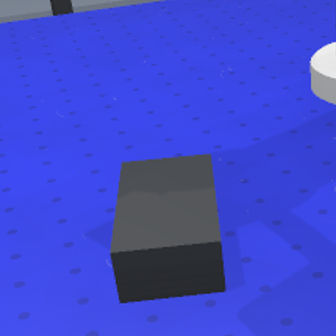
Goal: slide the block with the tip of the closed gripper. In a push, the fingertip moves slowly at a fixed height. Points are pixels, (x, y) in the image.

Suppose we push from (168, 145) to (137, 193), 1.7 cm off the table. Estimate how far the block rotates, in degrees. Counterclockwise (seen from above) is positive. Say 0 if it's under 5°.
17
